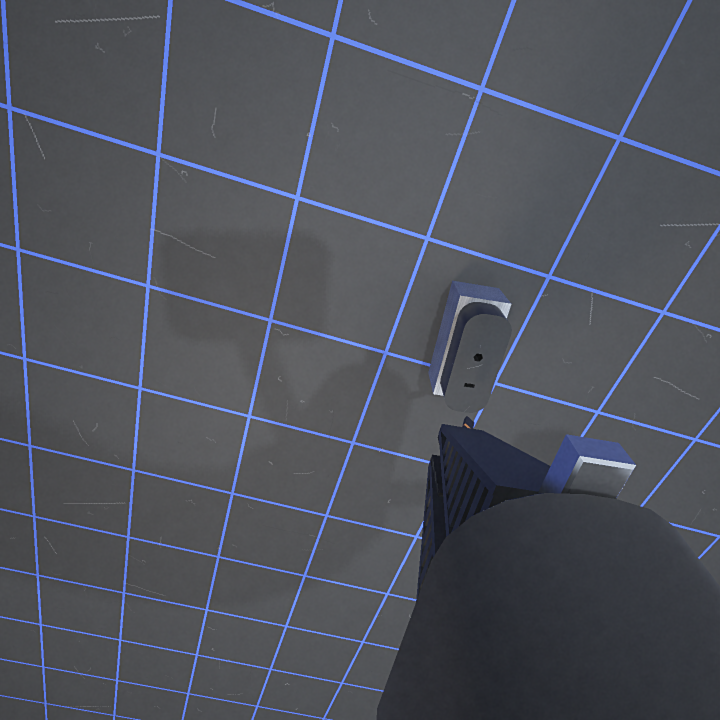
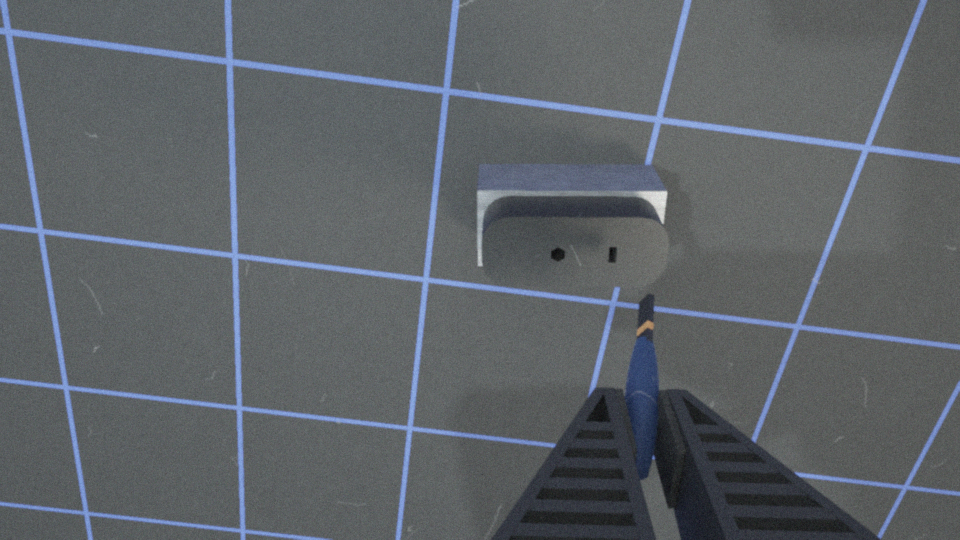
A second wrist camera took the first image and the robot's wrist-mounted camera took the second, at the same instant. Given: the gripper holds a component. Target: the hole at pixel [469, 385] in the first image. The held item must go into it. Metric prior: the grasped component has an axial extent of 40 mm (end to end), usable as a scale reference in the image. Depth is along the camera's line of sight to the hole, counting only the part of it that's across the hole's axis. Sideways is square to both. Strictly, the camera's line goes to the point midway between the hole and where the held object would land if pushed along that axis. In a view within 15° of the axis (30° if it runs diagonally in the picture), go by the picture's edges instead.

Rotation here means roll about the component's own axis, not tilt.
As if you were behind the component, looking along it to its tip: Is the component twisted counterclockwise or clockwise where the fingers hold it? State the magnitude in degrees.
25° clockwise
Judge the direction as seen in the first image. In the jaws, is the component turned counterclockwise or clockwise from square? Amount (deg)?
25° clockwise
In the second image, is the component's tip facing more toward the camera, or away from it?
Away
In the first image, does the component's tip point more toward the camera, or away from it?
Away
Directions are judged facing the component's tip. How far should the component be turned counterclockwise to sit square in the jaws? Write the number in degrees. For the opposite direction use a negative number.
-25
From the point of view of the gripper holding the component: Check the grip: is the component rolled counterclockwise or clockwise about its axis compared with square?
Clockwise
